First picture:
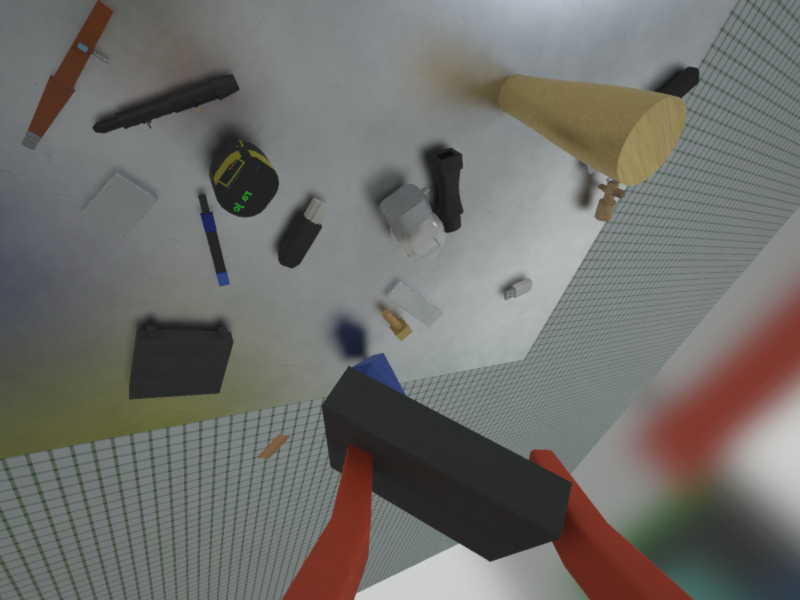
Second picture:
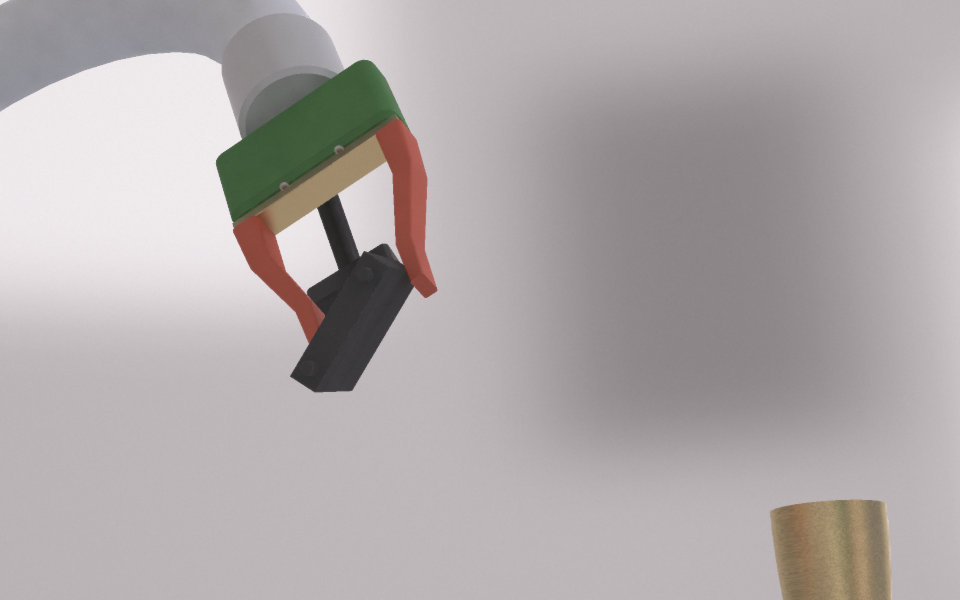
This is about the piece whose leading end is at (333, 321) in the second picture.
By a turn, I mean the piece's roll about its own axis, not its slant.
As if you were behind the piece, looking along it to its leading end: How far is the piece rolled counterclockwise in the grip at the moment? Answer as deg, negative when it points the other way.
-27
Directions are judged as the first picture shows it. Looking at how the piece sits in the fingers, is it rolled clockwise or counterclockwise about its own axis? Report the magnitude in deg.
Clockwise, 27°
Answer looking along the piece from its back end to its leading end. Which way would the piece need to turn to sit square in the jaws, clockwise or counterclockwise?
Counterclockwise
